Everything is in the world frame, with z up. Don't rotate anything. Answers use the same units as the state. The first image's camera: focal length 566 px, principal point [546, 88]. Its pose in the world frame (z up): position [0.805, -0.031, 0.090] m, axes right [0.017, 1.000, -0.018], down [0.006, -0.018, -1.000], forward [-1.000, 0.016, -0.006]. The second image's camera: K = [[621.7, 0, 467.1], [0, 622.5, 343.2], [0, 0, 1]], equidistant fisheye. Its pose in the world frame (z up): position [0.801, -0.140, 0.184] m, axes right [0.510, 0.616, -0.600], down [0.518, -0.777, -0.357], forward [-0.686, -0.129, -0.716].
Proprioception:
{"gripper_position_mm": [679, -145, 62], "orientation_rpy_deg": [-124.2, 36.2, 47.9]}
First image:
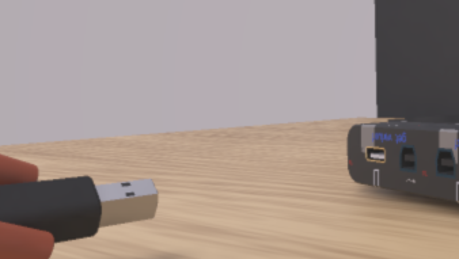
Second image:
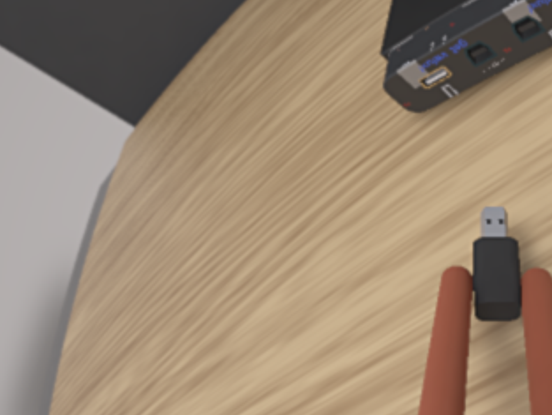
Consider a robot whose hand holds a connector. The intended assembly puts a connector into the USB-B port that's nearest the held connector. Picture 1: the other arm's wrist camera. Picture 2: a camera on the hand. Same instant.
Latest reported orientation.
[-124.2, 36.2, 47.9]
